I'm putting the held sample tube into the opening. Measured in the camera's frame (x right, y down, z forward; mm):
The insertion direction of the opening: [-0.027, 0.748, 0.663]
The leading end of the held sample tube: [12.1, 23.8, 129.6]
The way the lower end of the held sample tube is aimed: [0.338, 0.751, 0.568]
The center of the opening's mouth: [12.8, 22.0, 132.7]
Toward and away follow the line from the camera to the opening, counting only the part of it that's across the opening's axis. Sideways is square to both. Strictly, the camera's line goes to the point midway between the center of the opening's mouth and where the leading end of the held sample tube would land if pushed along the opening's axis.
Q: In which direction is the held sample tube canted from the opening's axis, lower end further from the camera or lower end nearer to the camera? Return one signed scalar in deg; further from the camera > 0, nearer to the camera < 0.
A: 0

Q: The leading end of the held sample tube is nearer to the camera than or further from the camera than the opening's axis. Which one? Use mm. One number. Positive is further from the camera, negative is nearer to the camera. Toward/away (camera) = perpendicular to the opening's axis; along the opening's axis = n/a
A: -3.6

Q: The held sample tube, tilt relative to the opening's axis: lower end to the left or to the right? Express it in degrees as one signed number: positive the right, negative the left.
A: 22
